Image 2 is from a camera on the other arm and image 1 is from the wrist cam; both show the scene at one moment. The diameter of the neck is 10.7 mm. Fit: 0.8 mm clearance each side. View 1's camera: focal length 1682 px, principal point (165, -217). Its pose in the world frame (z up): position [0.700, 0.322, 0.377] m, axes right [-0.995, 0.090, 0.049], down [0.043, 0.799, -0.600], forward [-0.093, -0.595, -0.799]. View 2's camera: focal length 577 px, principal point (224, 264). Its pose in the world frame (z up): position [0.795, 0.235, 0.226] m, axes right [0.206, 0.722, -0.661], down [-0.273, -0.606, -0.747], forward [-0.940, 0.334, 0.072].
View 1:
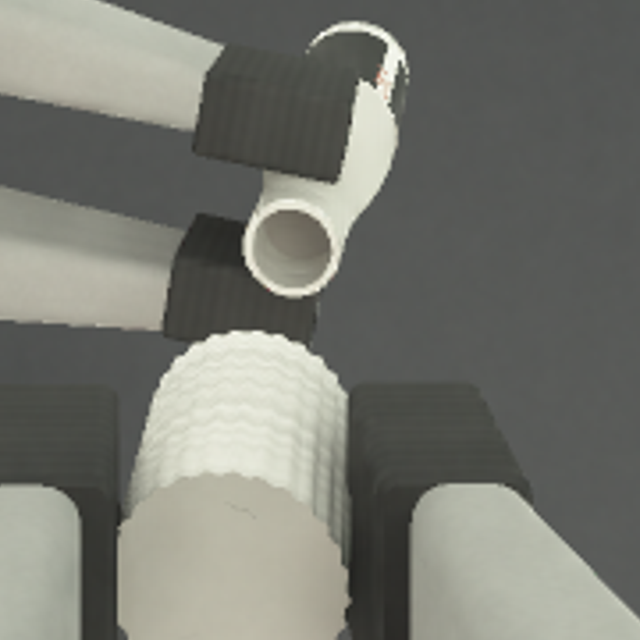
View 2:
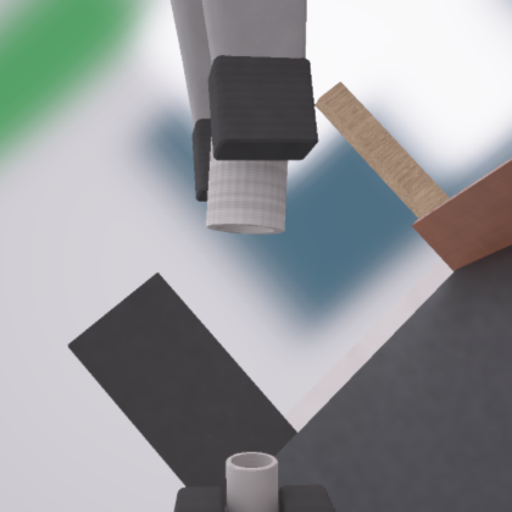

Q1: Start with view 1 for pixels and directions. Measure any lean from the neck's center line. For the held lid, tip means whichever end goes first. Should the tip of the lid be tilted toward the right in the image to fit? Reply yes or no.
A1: yes
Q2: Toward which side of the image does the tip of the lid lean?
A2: Left
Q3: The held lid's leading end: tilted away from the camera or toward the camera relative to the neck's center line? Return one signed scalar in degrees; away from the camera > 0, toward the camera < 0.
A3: -4
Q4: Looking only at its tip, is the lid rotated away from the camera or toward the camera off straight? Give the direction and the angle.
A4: Toward the camera, 4°
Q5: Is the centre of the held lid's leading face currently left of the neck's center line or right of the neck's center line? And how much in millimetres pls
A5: Right, 2.0 mm
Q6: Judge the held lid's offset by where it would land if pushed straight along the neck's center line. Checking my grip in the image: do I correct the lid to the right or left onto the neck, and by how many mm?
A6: Left, 2.0 mm
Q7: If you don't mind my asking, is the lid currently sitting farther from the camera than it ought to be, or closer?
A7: closer
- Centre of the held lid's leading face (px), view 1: (252, 427)
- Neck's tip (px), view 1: (291, 248)
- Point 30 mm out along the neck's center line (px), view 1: (255, 347)
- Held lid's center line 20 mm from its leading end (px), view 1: (229, 570)
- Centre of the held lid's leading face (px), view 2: (245, 229)
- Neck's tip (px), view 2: (251, 460)
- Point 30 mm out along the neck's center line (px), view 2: (249, 316)
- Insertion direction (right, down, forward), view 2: [0.02, 1.00, 0.01]
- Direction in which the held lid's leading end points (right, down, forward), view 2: [-0.06, 1.00, -0.06]
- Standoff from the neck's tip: 48.2 mm
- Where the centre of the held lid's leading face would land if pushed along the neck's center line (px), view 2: (248, 457)
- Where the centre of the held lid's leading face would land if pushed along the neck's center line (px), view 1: (311, 247)
